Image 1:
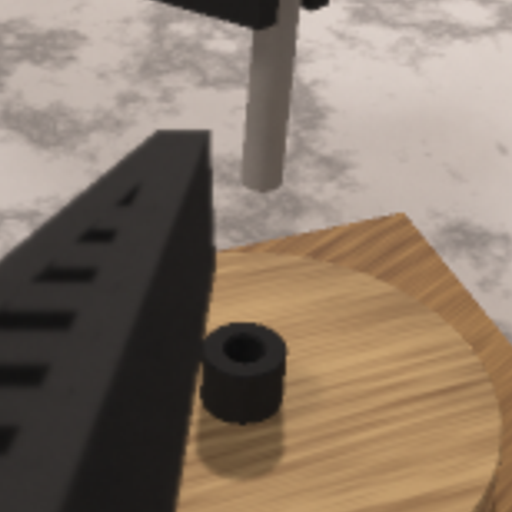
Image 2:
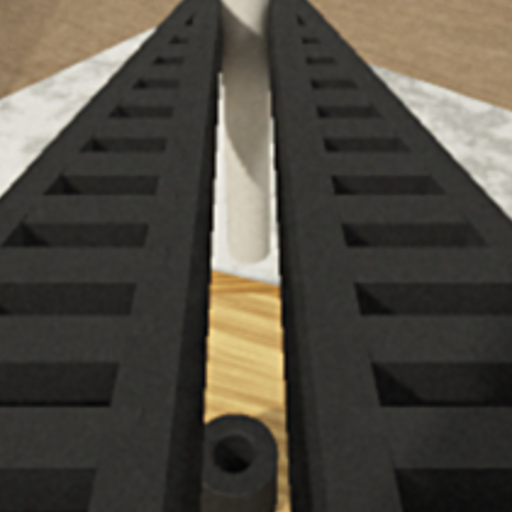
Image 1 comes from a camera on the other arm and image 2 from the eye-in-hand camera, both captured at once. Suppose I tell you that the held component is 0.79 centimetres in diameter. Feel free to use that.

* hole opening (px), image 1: (244, 348)
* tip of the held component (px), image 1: (261, 180)
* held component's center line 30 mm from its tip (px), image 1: (274, 41)
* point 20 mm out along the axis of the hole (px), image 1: (250, 271)
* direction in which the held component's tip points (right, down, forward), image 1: [-0.12, 0.85, 0.51]
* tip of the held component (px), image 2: (249, 248)
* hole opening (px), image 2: (234, 451)
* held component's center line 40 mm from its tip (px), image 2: (245, 50)
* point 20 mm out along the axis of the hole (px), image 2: (233, 375)
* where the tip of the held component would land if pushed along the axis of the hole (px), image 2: (248, 430)
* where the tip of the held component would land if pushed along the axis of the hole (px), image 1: (248, 365)
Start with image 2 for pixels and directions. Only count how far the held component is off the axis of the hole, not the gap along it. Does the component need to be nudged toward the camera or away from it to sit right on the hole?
Toward it
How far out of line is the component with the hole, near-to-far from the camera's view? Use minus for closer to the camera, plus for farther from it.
+4 mm
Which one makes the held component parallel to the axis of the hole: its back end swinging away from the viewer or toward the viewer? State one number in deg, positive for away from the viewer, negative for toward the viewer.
-1
